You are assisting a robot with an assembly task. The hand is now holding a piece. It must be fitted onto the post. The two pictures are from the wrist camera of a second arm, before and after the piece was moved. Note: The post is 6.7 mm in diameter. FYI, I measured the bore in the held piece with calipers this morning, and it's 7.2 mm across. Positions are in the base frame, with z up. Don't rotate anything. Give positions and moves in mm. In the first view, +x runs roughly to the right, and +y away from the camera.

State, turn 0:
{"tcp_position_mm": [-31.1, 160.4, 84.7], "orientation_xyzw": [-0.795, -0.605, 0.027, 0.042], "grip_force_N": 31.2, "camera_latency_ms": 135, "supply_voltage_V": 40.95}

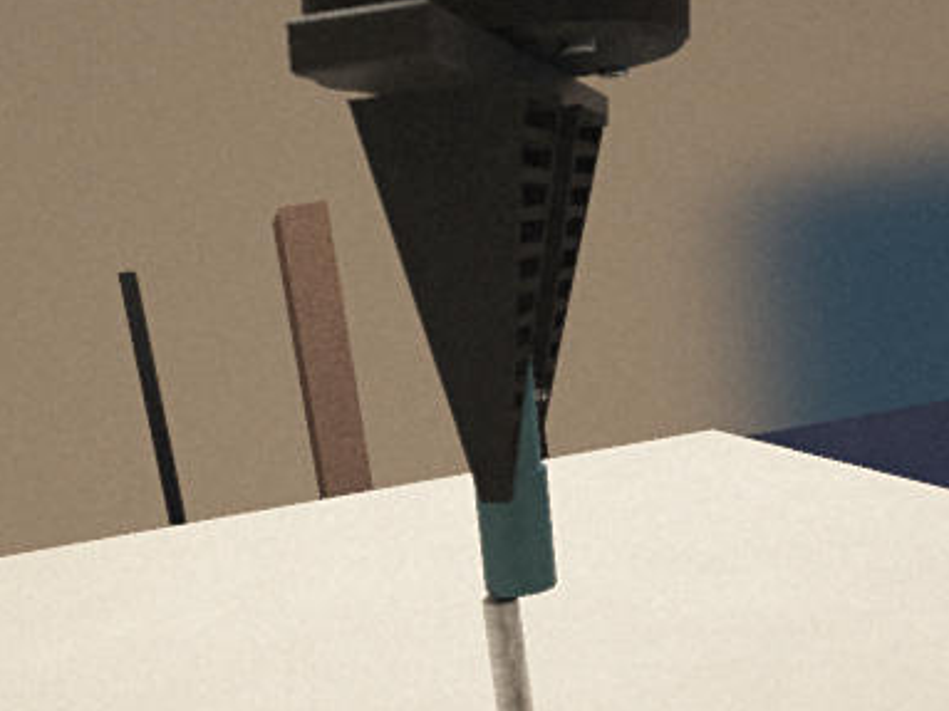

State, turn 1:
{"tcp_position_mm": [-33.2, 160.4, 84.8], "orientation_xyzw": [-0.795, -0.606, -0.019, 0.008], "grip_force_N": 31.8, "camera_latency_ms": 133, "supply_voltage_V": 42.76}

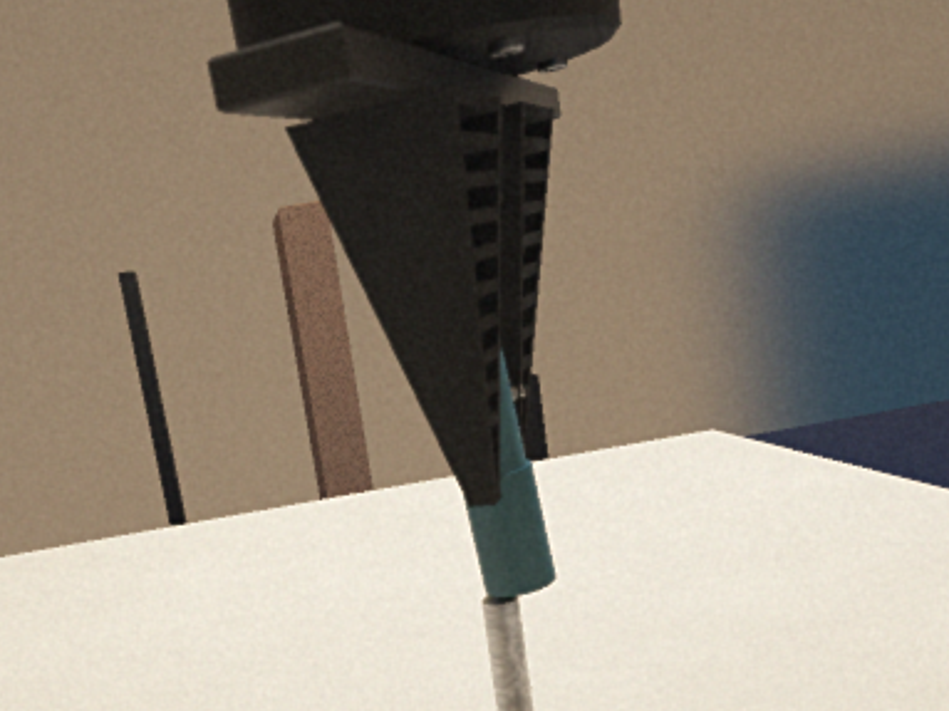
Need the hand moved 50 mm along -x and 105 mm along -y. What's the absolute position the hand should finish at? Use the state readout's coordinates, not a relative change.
[-83.2, 55.4, 84.8]
